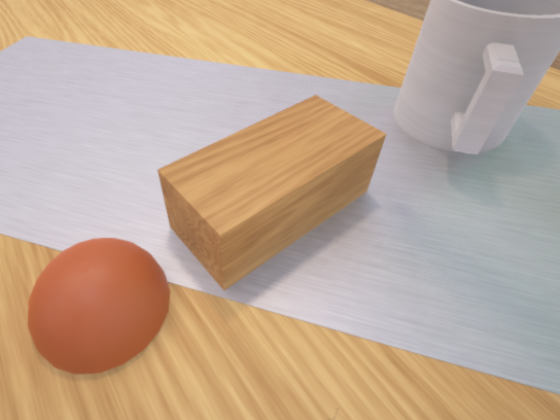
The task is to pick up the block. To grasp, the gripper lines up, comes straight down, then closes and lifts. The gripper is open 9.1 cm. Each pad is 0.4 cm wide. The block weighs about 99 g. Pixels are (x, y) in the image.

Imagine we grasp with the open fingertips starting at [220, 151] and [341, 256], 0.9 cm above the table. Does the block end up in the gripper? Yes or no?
Yes
